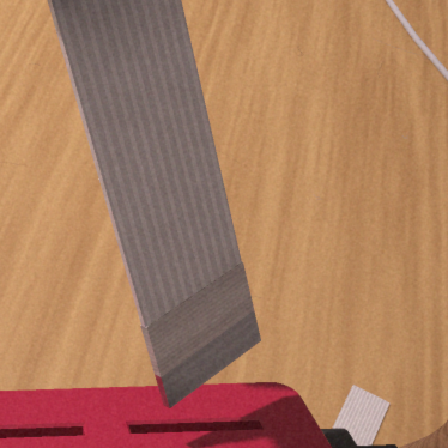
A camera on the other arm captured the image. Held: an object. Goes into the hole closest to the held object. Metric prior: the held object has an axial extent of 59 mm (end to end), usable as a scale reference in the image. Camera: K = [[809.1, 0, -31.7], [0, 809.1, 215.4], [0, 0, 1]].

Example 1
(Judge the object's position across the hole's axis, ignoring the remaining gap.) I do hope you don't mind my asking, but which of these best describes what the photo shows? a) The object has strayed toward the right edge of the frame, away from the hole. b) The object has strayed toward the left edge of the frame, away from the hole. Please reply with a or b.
a

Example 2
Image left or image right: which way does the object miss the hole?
Image right

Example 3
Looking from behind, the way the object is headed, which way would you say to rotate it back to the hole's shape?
Clockwise.

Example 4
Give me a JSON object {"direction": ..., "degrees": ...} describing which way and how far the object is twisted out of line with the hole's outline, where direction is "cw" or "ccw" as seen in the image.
{"direction": "ccw", "degrees": 30}

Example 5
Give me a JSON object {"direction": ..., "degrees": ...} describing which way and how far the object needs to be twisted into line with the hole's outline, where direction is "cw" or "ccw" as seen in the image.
{"direction": "cw", "degrees": 30}

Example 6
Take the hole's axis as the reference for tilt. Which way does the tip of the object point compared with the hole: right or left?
Right

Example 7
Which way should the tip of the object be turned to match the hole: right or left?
Left

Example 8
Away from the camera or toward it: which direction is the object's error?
Away from the camera.

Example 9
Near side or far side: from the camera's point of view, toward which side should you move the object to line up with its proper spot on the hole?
Near side
